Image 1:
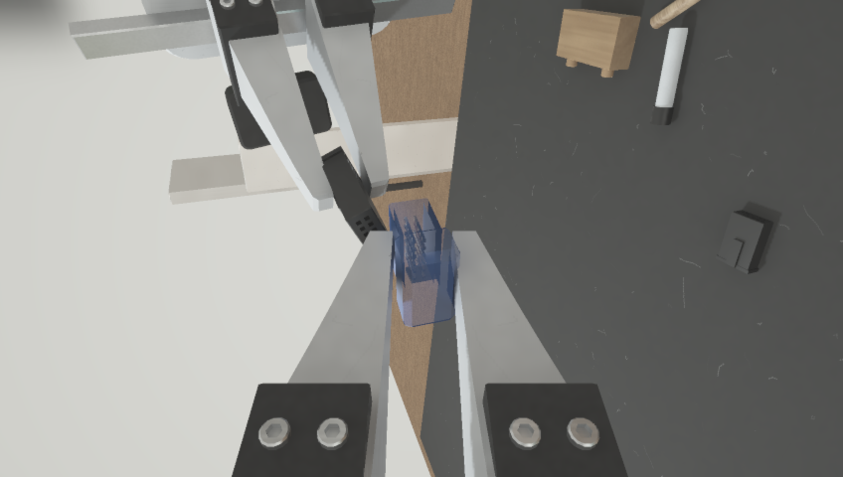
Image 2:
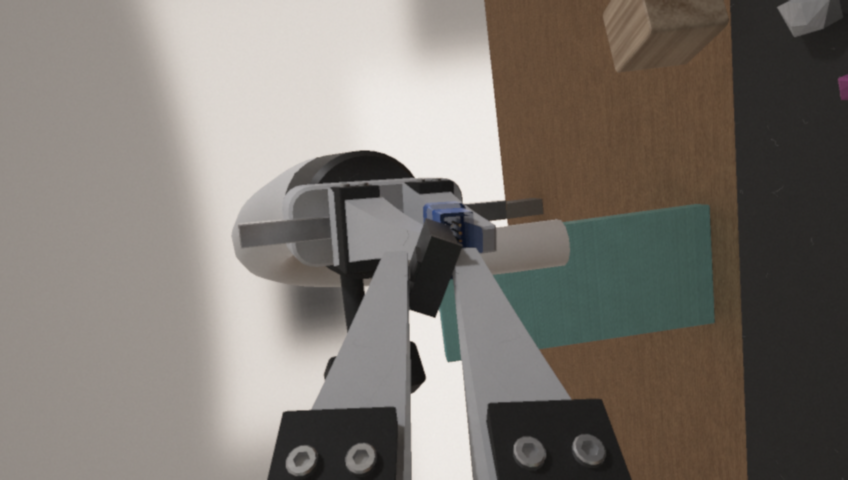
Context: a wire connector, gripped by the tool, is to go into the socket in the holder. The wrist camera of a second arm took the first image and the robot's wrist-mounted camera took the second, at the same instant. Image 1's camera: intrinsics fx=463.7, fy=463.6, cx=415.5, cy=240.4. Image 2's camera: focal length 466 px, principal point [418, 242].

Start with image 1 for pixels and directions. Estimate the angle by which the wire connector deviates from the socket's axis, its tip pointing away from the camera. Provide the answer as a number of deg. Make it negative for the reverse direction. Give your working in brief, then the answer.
Tip at [372, 234]
20 mm back along its center line: [351, 192]
If it were straight, that would be at [360, 193]
The difference has a component of 4.7 px toward the camera
At about 2.76 px/mm, that's 4.7 / 2.76 = 1.7 mm
Its tail end leans asin(1.7 / 20) = 5° that way, so its tip points away from the camera
=> +5
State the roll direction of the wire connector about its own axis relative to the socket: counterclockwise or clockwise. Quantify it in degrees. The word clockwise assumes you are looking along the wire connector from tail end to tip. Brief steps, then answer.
Across its tip, its midline runs from [360, 241] to [384, 228]
Matched to the socket, that would run from [358, 238] to [385, 231]
So it's rolled about 22° clockwise
=> Clockwise, 22°
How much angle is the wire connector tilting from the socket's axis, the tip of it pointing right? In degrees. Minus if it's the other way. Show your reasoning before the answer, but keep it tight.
Tip at [372, 234]
20 mm back along its center line: [351, 192]
If it were straight, that would be at [360, 193]
The difference has a component of 7.9 px left
At about 3.33 px/mm, that's 7.9 / 3.33 = 2.4 mm
Its tail end leans asin(2.4 / 20) = 7° that way, so its tip points right
=> +7
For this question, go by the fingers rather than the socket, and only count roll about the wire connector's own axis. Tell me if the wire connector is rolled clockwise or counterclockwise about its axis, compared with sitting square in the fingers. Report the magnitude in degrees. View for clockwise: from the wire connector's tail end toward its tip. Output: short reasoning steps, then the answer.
Across its tip, its midline runs from [360, 241] to [384, 228]
Square in the fingers, that would run from [358, 238] to [385, 231]
So it's rolled about 22° clockwise
=> Clockwise, 22°
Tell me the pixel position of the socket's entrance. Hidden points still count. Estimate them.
[408, 232]
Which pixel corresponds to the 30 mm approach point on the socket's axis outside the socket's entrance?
[387, 174]
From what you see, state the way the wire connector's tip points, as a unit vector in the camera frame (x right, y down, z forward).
[0.37, 0.65, -0.67]
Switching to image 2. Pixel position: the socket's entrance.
[457, 246]
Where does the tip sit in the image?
[427, 249]
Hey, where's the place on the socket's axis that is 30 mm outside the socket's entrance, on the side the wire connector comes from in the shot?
[487, 266]
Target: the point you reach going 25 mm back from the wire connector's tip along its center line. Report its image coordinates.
[432, 272]
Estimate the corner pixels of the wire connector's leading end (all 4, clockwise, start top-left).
[425, 217], [449, 225], [429, 279], [406, 272]
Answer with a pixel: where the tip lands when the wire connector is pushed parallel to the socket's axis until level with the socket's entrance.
[426, 248]
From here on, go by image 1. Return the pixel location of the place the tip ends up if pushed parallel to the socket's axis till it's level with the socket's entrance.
[373, 238]
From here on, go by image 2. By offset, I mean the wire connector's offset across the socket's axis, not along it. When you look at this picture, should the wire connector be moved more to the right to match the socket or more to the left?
right
